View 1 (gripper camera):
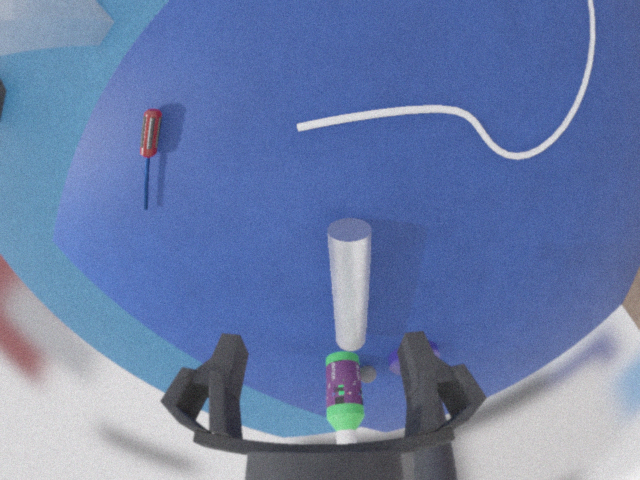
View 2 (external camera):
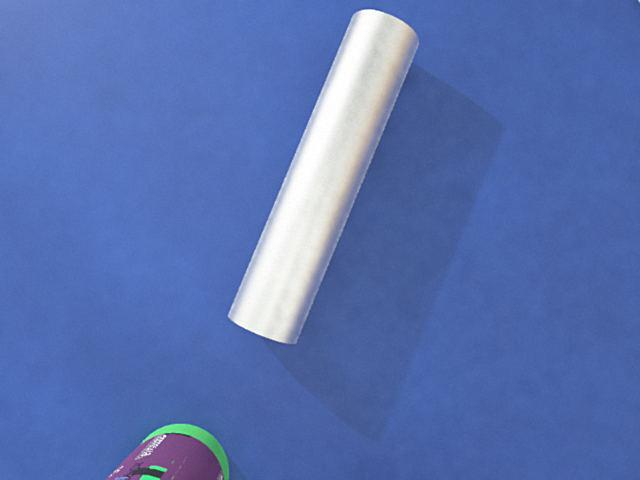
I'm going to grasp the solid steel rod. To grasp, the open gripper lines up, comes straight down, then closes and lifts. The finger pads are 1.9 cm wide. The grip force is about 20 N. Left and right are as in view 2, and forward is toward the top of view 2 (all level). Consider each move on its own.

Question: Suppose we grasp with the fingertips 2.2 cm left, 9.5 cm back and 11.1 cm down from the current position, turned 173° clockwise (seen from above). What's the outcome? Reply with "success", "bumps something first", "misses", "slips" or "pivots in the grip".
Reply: slips

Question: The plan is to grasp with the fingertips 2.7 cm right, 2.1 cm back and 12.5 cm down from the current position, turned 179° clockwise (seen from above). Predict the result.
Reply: It swings in the fingers, since they grip too far from its center of mass.

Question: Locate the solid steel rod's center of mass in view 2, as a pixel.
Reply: (324, 178)

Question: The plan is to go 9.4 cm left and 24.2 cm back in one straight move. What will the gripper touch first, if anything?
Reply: Nothing
